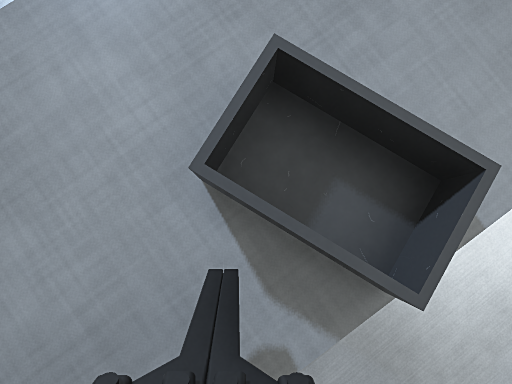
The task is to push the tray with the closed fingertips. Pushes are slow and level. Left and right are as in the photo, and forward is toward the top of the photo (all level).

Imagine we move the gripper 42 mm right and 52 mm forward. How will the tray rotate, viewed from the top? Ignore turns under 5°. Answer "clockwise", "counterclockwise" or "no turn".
clockwise
